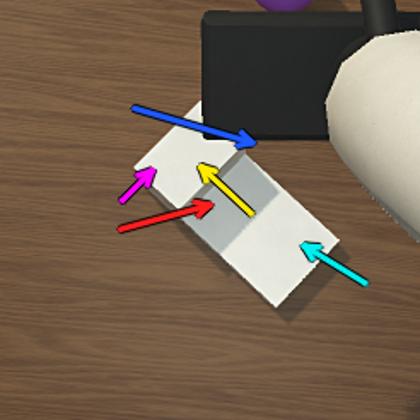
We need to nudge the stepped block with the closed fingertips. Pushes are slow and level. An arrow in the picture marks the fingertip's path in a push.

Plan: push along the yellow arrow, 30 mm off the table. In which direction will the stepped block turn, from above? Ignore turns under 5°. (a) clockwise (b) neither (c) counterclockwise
b
